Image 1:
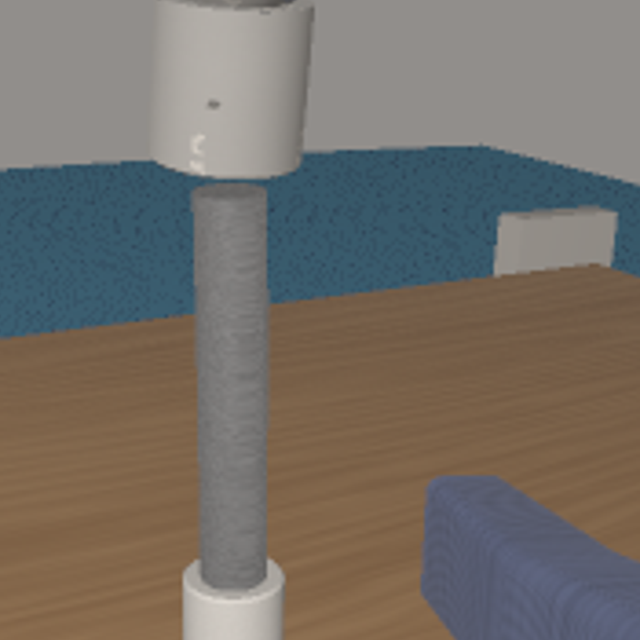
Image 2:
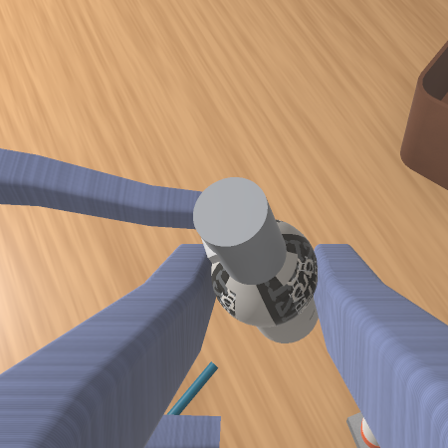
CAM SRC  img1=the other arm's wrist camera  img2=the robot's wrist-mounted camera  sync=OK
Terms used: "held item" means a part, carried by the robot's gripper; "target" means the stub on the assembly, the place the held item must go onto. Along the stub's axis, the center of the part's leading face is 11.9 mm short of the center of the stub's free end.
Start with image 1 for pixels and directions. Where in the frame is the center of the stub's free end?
(229, 190)
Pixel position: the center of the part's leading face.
(223, 157)
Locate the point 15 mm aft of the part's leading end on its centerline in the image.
(232, 31)
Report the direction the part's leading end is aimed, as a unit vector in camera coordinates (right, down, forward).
[-0.04, 0.91, 0.42]
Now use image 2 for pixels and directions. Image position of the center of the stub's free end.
(414, 334)
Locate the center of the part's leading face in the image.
(286, 309)
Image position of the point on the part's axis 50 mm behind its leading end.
(244, 236)
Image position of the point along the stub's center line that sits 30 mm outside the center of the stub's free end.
(429, 291)
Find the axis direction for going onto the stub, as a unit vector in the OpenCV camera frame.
[0.09, 0.56, 0.82]
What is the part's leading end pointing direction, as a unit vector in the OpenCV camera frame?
[0.19, 0.49, 0.85]
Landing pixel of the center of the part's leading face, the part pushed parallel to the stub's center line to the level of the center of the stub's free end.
(289, 324)
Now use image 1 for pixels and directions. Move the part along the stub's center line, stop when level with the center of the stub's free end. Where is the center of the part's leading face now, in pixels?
(225, 254)
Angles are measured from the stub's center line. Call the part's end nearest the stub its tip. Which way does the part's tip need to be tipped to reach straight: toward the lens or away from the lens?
Toward the lens, by 5°.
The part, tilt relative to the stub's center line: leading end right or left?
Left
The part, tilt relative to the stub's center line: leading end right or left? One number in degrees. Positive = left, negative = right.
+5
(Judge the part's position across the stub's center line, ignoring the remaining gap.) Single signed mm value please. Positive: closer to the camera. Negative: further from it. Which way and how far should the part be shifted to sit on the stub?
-35.3
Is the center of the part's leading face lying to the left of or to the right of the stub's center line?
Left
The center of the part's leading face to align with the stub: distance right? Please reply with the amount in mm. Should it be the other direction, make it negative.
+0.7
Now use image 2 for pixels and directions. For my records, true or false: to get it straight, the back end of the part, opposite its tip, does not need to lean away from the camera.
False
